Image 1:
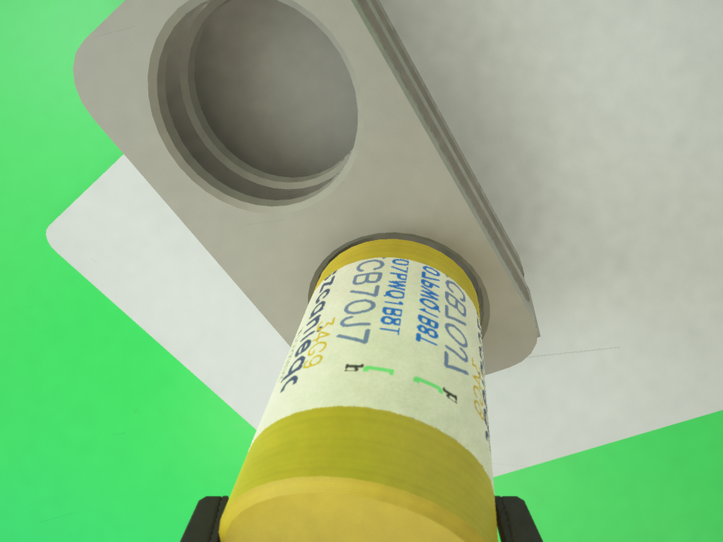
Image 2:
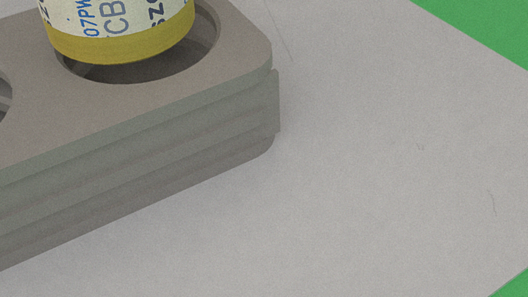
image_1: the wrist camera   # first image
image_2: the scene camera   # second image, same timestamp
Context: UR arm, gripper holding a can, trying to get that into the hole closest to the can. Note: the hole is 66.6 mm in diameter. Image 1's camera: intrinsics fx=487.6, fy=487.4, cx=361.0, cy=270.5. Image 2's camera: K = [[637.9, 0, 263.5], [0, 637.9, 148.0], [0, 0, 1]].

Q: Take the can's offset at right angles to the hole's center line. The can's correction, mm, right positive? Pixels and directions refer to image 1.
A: 0.7 mm
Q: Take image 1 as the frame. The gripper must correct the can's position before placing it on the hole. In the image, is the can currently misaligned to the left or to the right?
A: To the left
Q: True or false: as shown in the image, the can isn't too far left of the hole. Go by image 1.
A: False
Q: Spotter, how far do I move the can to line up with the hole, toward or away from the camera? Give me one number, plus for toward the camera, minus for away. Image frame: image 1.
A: -5.6 mm
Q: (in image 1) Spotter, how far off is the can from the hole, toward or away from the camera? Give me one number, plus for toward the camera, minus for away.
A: +5.6 mm
